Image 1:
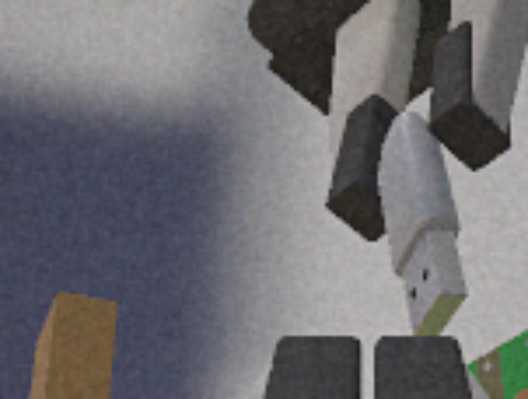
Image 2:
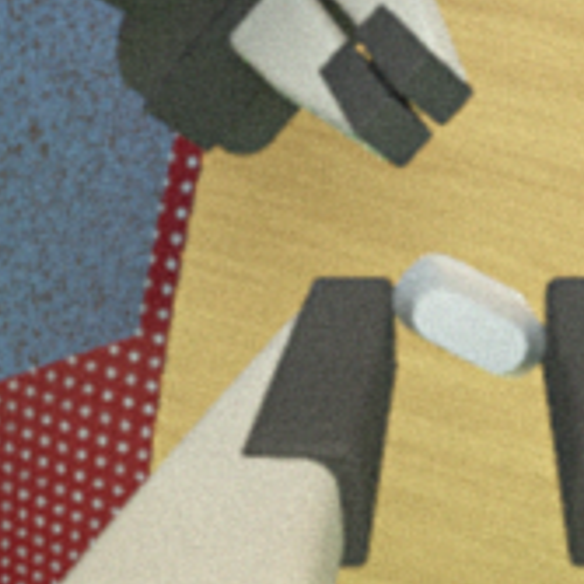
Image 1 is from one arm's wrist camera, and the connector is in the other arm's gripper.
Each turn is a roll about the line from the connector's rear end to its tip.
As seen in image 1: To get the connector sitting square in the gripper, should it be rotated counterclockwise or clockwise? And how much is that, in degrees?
Clockwise, 27°
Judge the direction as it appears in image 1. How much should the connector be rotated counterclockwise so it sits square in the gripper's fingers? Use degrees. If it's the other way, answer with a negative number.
-27
